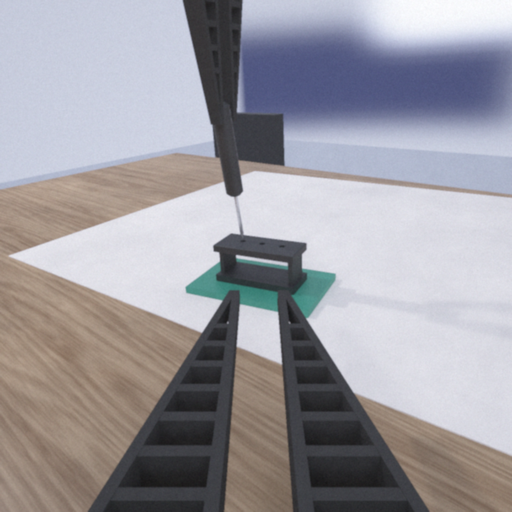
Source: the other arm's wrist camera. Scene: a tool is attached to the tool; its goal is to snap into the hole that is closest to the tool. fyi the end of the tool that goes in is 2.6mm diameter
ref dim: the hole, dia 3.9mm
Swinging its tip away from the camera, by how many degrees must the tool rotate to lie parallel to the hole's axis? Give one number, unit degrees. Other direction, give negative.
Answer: -6.2
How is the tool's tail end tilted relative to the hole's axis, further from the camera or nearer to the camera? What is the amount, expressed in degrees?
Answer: nearer, 6.2°
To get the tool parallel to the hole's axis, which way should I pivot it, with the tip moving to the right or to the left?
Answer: left
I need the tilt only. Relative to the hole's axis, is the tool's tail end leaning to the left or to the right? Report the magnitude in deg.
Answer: left, 5.3°
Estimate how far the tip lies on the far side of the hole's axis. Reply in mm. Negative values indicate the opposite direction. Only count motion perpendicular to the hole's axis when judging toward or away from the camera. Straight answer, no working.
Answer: 0.0
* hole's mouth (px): (242, 241)
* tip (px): (242, 238)
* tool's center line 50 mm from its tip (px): (230, 166)
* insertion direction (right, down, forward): [0.05, 0.92, 0.40]
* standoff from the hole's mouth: 2.2 mm
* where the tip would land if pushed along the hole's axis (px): (243, 241)
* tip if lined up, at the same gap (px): (242, 238)
